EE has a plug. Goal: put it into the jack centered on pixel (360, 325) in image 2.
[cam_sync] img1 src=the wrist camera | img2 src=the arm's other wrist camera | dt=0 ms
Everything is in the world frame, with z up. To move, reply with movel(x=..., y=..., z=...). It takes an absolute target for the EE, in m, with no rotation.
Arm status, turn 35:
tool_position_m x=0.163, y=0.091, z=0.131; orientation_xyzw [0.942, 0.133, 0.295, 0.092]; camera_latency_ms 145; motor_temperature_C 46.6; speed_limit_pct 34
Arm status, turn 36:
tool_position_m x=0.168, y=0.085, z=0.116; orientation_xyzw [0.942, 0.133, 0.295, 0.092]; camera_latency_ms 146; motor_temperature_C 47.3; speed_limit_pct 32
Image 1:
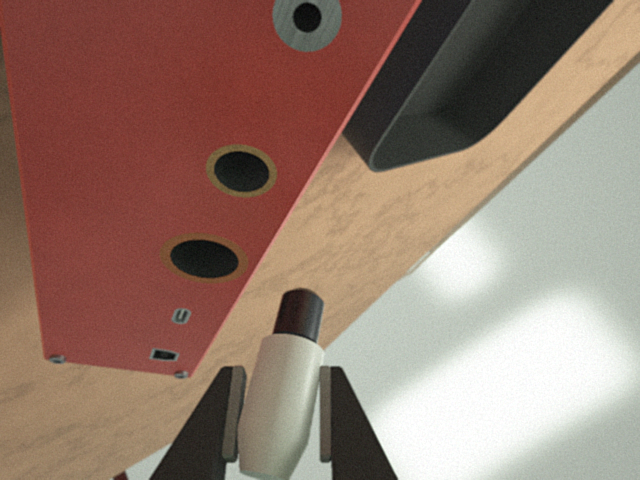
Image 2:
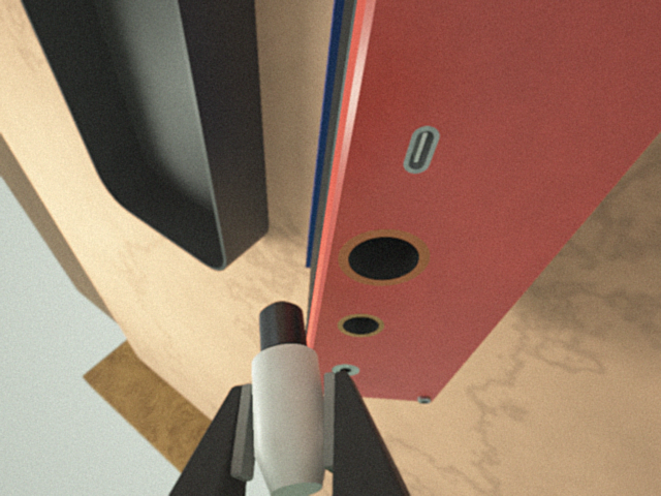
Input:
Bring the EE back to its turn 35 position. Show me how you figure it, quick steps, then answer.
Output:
Now at x=0.168, y=0.085, z=0.116
Move by x=-0.005, y=0.006, z=0.015
x: 0.168 - 0.005 = 0.163
y: 0.085 + 0.006 = 0.091
z: 0.116 + 0.015 = 0.131
So: movel(x=0.163, y=0.091, z=0.131)
